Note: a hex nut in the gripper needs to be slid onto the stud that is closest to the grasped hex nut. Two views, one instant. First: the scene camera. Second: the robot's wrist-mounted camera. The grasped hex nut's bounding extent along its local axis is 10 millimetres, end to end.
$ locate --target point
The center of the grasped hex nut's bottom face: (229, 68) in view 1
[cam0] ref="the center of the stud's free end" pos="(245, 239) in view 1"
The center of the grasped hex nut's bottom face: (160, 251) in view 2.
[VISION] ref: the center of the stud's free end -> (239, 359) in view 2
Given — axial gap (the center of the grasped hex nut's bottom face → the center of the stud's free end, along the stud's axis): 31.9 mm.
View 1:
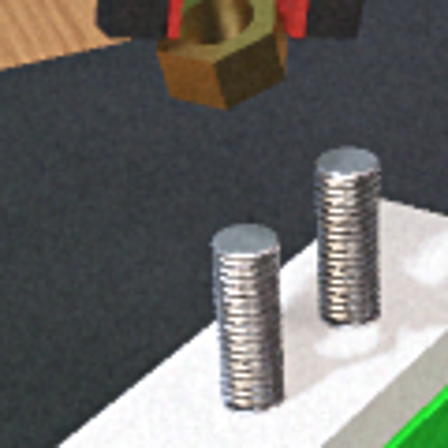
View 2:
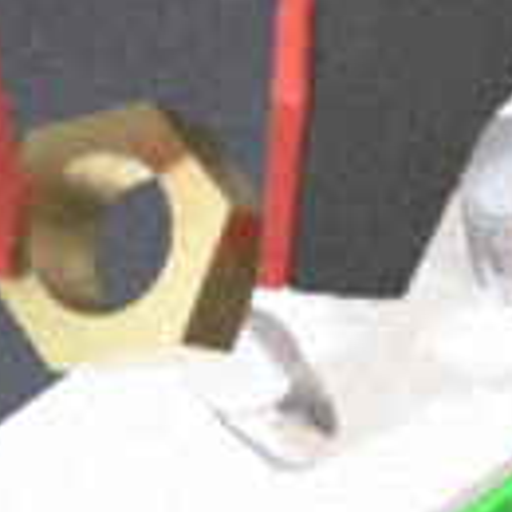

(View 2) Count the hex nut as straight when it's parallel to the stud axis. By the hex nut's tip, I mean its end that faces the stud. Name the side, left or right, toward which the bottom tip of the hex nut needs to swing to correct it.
left

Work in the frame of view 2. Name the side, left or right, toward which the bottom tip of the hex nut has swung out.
right

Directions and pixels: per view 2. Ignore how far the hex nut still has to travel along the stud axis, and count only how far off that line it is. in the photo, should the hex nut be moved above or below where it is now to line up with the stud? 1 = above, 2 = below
2

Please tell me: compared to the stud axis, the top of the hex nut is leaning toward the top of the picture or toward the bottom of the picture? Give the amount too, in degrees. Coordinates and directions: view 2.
9° down

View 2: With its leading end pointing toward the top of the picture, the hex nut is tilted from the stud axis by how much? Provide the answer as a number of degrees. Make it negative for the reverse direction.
+9

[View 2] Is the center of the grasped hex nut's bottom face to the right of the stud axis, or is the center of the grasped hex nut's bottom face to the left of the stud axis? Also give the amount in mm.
0.9 mm left

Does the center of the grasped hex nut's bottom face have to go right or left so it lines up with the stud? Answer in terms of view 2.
right
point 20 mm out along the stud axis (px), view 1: (240, 135)
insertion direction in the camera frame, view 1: [0.08, 0.86, 0.51]
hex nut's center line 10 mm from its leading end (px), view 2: (101, 235)
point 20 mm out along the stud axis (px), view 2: (199, 305)
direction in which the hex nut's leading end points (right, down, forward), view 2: [0.38, -0.02, 0.93]
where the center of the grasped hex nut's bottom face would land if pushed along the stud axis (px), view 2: (230, 346)
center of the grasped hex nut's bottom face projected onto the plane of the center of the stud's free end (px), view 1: (237, 236)
